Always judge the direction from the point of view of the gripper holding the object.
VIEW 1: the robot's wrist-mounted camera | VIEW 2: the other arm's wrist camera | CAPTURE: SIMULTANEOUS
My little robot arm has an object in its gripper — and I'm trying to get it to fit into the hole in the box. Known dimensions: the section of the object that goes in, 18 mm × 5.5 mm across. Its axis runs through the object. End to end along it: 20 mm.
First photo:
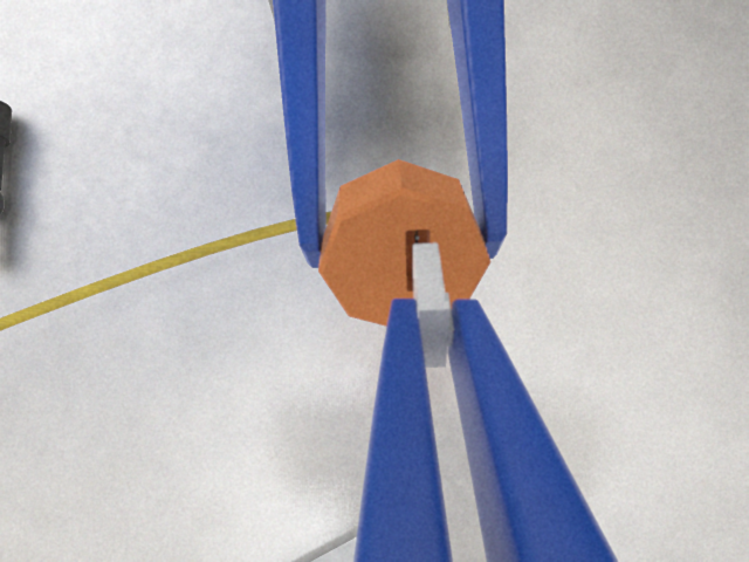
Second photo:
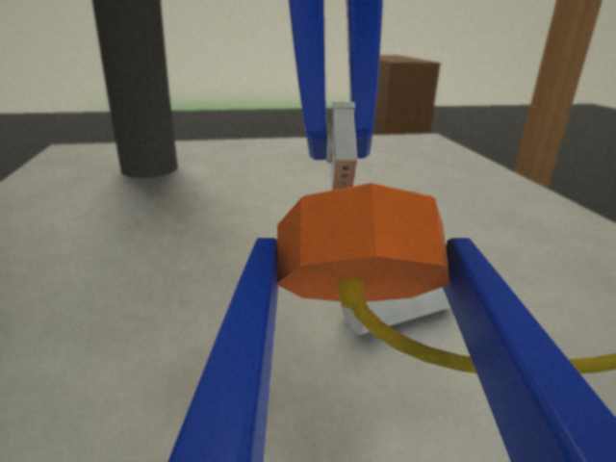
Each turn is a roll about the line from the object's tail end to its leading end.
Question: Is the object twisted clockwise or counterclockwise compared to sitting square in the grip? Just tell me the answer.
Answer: counterclockwise
